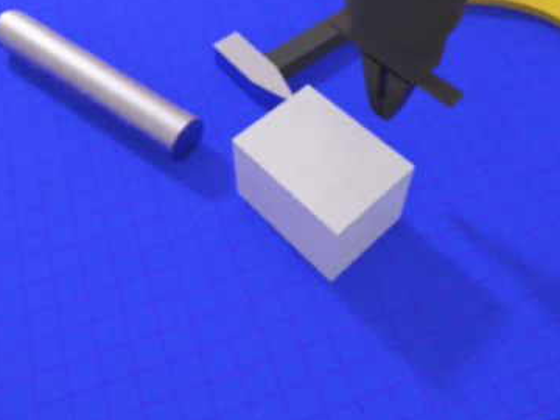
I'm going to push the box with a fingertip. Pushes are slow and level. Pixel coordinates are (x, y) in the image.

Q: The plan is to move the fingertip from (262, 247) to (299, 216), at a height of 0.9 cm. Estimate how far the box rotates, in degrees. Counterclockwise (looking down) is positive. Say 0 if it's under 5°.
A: 0
